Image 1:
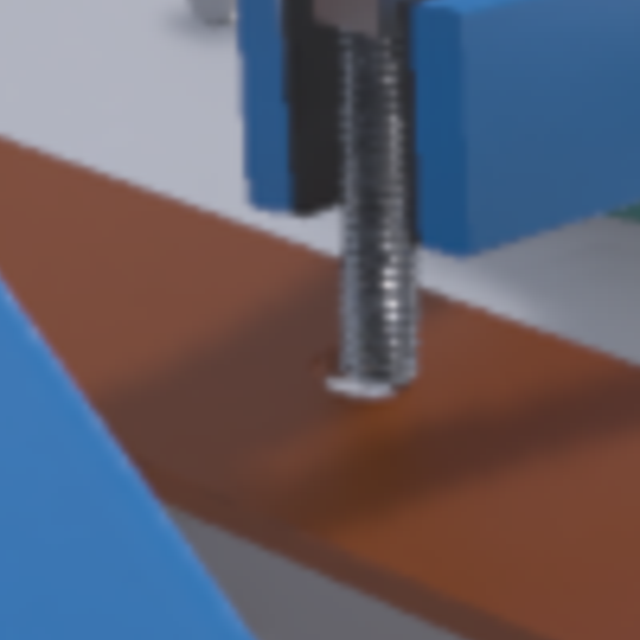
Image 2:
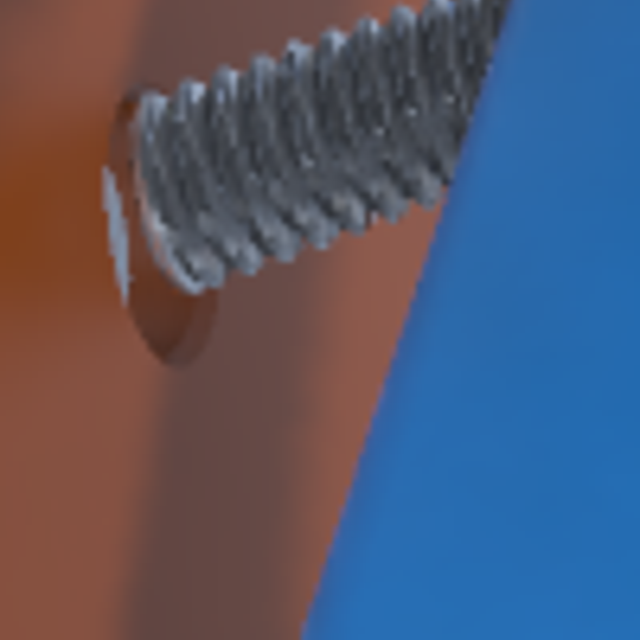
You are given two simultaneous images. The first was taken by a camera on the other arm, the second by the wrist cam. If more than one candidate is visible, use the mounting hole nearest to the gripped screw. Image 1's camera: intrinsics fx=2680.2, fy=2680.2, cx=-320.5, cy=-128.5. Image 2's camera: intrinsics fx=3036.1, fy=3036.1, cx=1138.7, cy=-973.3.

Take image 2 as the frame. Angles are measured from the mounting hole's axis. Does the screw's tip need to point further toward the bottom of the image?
No

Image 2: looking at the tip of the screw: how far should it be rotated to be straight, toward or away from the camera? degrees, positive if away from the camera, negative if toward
+5.9°

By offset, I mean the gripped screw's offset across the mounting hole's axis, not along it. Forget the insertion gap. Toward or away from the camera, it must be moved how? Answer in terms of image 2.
Away from the camera

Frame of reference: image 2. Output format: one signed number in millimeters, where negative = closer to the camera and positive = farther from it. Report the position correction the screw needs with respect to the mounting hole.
1.2

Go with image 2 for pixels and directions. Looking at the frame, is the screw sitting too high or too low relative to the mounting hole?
Too high
